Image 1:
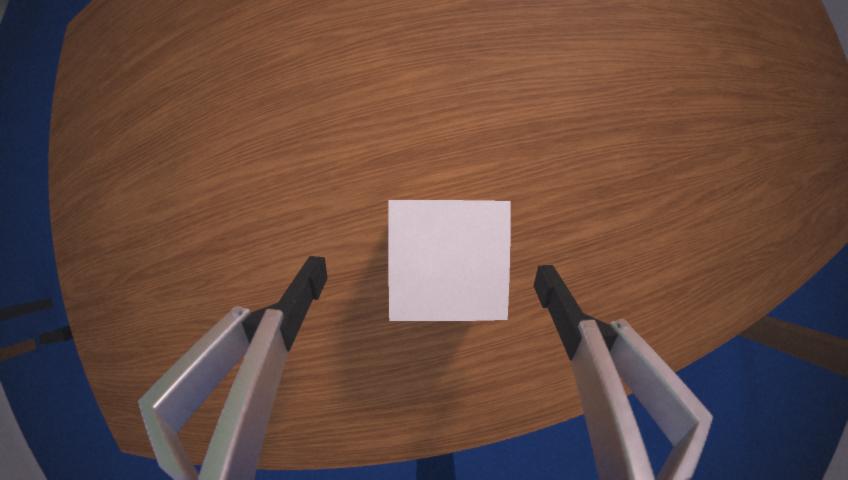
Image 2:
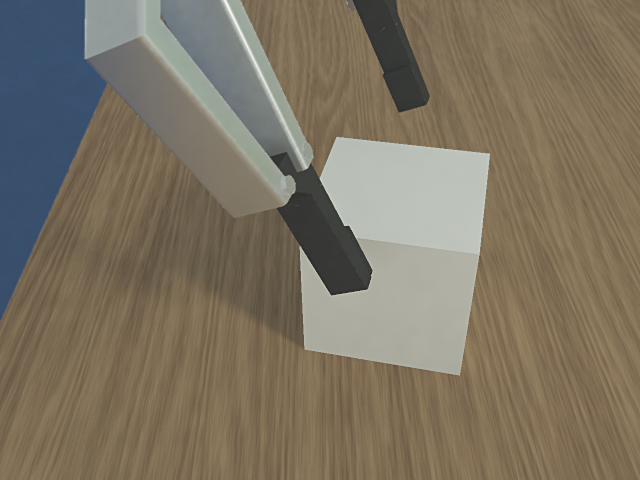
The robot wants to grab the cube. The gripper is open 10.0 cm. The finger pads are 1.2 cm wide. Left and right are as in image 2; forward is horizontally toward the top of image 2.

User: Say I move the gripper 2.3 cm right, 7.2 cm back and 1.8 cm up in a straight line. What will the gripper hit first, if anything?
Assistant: Nothing
